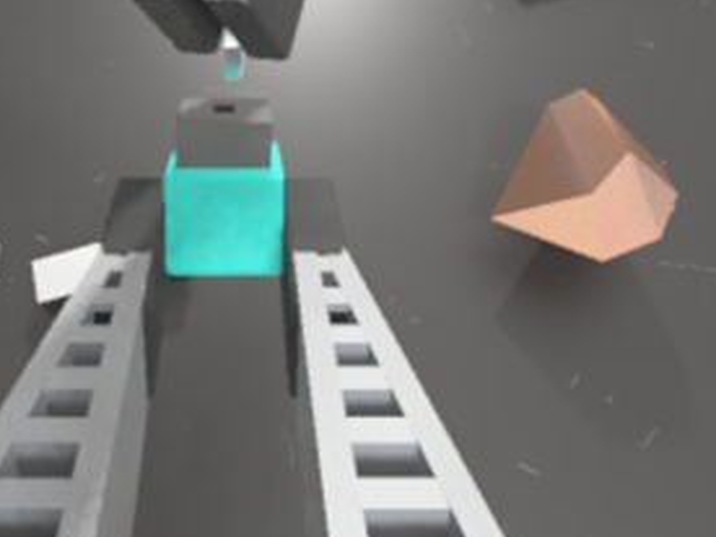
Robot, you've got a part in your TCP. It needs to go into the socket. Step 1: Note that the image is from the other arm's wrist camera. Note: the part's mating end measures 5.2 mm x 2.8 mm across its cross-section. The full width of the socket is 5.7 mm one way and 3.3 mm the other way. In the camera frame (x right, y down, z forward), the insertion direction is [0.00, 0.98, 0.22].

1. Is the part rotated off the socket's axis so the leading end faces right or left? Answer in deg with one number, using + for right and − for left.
-3

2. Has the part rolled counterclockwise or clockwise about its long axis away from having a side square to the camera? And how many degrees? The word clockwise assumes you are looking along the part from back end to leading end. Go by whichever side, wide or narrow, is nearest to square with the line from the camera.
Hard to tell from this view: probably between 14° clockwise and 30° counterclockwise. I'd look again from closer, or from another side.

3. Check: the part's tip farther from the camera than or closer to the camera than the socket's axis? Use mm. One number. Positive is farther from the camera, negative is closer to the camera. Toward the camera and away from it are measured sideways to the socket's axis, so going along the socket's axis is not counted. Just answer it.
+26.0

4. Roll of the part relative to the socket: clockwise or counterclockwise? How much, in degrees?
Can't tell exactly from this view: probably between 19° clockwise and 25° counterclockwise. A closer look or another angle would help.

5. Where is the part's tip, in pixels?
[233, 77]

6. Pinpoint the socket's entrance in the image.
[224, 108]

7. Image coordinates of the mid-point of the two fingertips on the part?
[241, 22]

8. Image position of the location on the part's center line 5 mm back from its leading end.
[234, 50]

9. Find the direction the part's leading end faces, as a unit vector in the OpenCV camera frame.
[-0.05, 0.98, 0.21]

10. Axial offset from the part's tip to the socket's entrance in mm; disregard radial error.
0.2 mm

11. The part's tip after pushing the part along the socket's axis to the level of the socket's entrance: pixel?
[233, 78]
